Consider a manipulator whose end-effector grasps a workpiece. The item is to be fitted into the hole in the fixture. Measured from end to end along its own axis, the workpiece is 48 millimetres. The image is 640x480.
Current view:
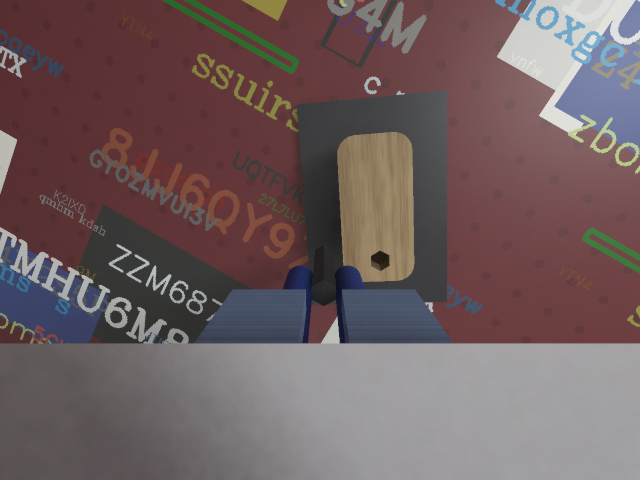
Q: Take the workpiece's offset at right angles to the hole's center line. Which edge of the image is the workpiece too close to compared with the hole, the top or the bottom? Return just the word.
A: top
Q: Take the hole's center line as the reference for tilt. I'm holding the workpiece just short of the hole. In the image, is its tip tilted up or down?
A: Up
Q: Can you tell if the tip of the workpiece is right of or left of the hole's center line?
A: left
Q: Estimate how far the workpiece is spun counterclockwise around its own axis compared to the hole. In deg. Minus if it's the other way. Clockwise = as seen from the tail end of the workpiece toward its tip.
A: -4
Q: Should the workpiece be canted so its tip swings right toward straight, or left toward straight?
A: Right
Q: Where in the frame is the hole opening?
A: [380, 260]
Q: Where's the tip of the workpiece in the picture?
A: [323, 254]
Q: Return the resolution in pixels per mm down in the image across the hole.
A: 2.1
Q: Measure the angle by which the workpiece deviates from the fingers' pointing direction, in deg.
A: 0 deg
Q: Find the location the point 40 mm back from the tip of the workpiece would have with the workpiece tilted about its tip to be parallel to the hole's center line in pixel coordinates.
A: [311, 278]
